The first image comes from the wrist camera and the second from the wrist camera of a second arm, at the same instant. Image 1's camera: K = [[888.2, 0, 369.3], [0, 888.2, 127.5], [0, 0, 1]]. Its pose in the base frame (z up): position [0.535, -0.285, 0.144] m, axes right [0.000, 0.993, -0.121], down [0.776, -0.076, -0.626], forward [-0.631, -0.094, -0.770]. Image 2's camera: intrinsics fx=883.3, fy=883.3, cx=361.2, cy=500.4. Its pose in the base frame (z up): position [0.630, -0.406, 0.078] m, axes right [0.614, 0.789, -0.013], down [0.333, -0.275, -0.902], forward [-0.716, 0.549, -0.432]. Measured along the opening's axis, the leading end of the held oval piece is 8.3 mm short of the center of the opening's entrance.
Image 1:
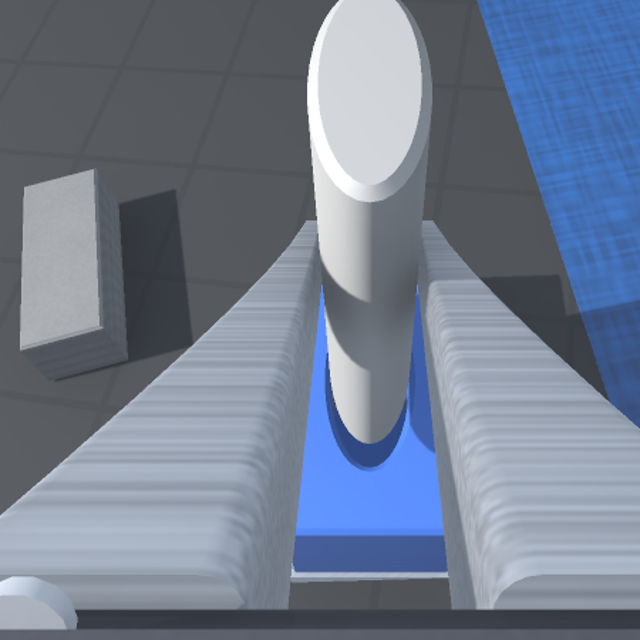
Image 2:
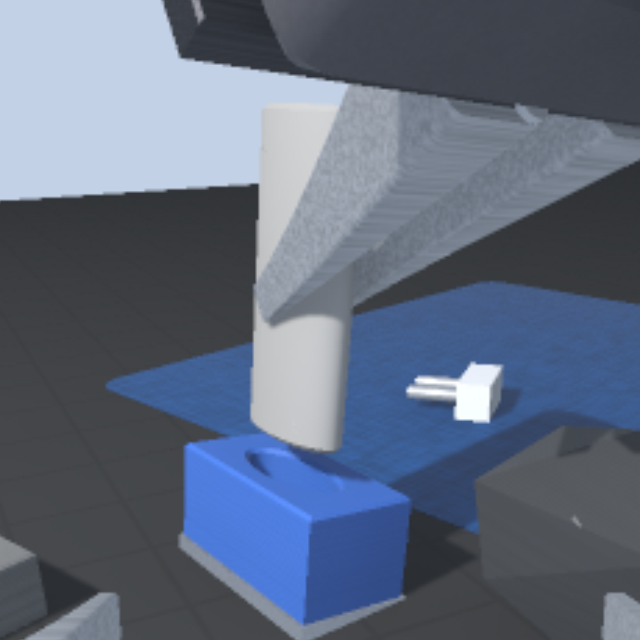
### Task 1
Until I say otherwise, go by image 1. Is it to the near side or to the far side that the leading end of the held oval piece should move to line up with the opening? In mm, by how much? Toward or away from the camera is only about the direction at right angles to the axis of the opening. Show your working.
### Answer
Image 1: leading end at [369, 353], opening at [369, 374]
Image 2: leading end at [294, 435], opening at [292, 469]
Let g be the gap along the axis, d the offset away from image 1's camera, and s the offset to the right in image 1
s ≈ 0.0 mm
In image 1 it looks 3.4 mm out along the axis: 0.4 g + 0.92 d = 3.4
In image 2 it looks 7.9 mm out along the axis: 0.94 g + 0.27 d + 0.19 s = 7.9
Solving: g = 8.4 mm, d = 0.0 mm
Answer: 0.0 mm
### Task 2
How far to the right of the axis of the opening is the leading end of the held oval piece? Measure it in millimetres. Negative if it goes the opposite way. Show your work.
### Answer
Leading end at [369, 353], opening at [369, 374]
Gap along the axis ≈ 8.3 mm
Pushed straight in, it lands at [369, 373]
Its miss has a component of 0.2 px left
Scale that way ≈ 5.65 px/mm
Offset = 0.2 / 5.65 = 0.0 mm
Answer: 0.0
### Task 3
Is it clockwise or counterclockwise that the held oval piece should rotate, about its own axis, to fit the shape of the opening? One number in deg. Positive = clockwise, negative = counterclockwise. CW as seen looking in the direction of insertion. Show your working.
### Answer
Across its leading end, its midline runs from [336, 353] to [402, 353]
Matched to the opening, that would run from [336, 353] to [402, 353]
So it's rolled about 0°
Answer: 0
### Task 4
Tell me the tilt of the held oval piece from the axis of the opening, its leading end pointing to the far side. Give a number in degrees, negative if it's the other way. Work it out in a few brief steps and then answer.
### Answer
If it were straight, the held oval piece would be seen about 25° from end-on
It's seen about 25° from end-on
Its back end leans 25 - 25 = 0°
Answer: 0
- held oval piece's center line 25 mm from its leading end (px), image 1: [369, 279]
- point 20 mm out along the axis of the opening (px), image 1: [369, 322]
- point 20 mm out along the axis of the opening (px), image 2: [297, 385]
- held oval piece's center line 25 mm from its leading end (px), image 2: [300, 326]
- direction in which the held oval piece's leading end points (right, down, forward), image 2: [-0.08, 0.93, 0.36]
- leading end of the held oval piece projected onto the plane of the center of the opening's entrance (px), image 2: [292, 468]
